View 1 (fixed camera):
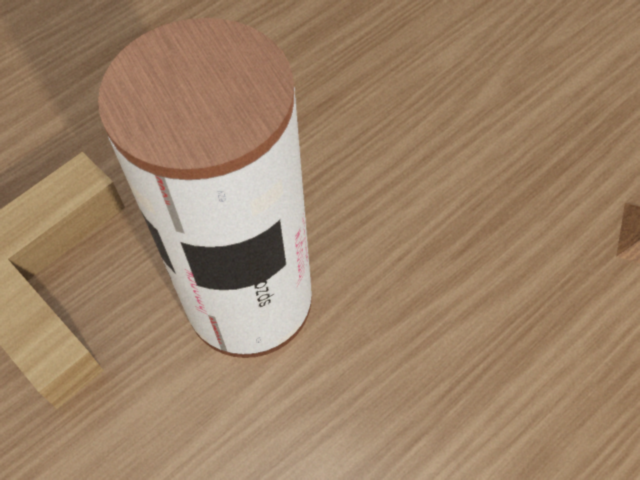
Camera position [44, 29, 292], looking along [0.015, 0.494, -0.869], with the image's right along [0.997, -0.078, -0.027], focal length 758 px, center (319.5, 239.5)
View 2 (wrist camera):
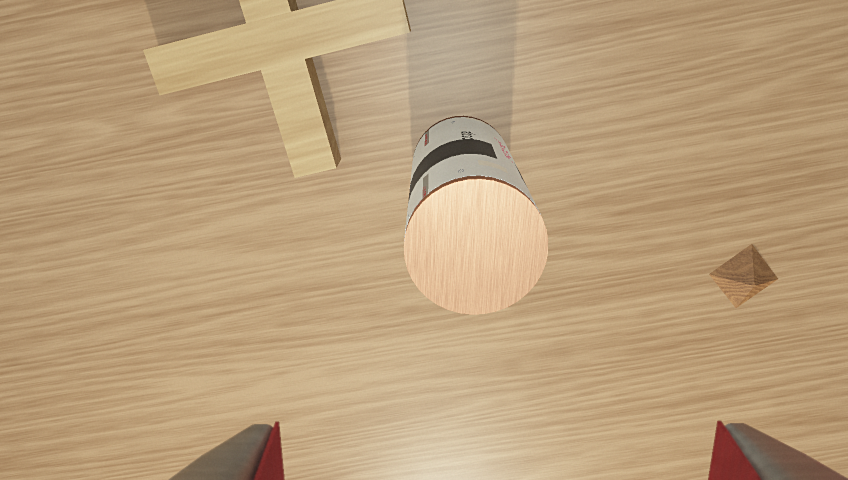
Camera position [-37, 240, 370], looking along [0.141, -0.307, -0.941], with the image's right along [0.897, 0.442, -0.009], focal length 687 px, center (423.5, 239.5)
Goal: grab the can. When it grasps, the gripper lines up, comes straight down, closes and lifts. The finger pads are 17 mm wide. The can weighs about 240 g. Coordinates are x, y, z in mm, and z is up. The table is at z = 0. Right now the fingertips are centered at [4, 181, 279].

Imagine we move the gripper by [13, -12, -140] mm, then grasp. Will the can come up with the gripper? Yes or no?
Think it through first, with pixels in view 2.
Open fingertips: [384, 253] and [573, 252]
Their height above the table: 139 mm
Way in: clear.
Between the pads: nothing. They close 5 mm short of it.
Answer: No
